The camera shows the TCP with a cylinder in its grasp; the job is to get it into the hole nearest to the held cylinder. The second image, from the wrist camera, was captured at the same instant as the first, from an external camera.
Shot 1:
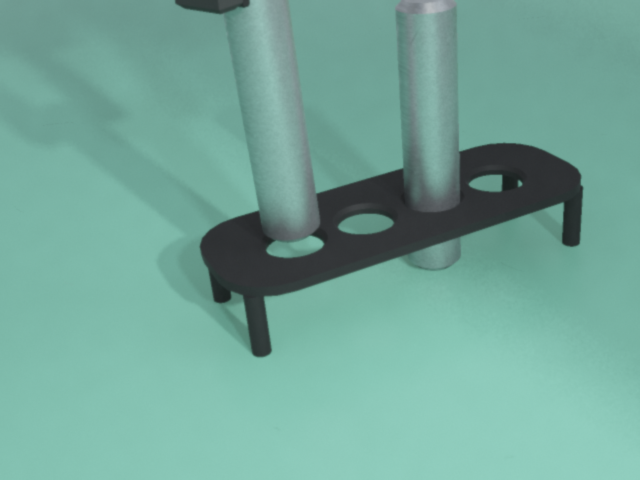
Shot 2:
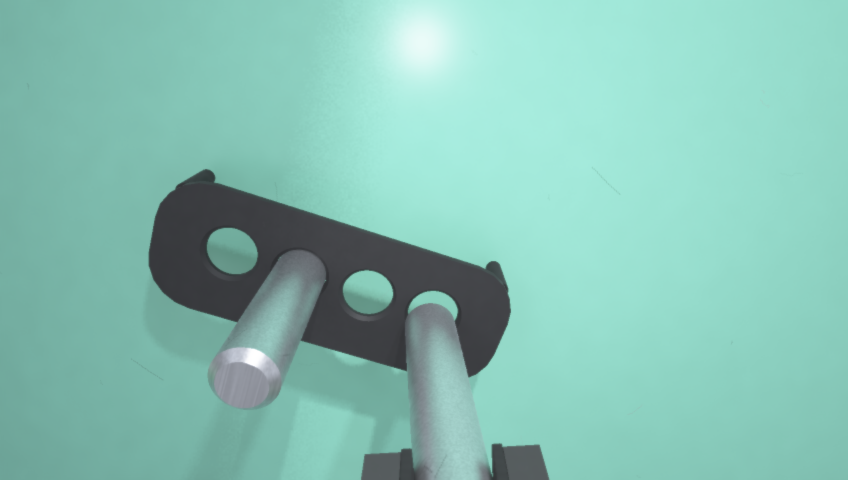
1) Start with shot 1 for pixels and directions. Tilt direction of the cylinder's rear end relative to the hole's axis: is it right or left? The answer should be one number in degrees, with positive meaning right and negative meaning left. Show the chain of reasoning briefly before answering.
Leading end at (292, 231)
50 mm back along its center line: (261, 43)
If it were straight, that would be at (268, 39)
The difference has a component of 7.4 px left
At about 4.42 px/mm, that's 7.4 / 4.42 = 1.7 mm
Its rear end leans asin(1.7 / 50) = 2° that way, so its leading end points right
So: -2
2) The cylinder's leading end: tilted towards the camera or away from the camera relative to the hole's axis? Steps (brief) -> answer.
If it were straight, the cylinder would be seen about 62° from end-on
It's seen about 59° from end-on
Its rear end leans 62 - 59 = 3° towards the camera, so its leading end points away from the camera
So: away
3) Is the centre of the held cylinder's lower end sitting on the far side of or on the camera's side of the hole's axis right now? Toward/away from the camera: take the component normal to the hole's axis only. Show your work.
Shot 1: leading end at (292, 231), hole at (294, 240)
Shot 2: leading end at (429, 322), hole at (432, 315)
Let g be the gap along the axis, d the offset away from shot 1's camera, and s the offset to the right in shot 1
s ≈ -0.2 mm
In shot 1 it looks 2.3 mm out along the axis: 0.88 g + 0.48 d = 2.3
In shot 2 it looks -1.2 mm across the axis (right is positive): -0.67 d - 0.75 s = -1.2
Solving: g = 1.5 mm, d = 2.0 mm
So: far side
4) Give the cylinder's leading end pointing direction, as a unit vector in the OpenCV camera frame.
[0.12, 0.84, 0.53]
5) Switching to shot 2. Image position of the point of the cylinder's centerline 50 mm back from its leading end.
(446, 434)
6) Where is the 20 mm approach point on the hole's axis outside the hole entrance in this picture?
(434, 351)
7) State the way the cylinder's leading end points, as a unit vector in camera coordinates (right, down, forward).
[-0.06, -0.33, 0.94]
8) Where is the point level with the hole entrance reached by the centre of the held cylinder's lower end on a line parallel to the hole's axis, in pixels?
(429, 320)
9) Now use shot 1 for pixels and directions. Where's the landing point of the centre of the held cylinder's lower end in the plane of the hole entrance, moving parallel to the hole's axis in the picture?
(293, 236)
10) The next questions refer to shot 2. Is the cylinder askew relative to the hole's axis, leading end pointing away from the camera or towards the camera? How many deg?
away, 1°
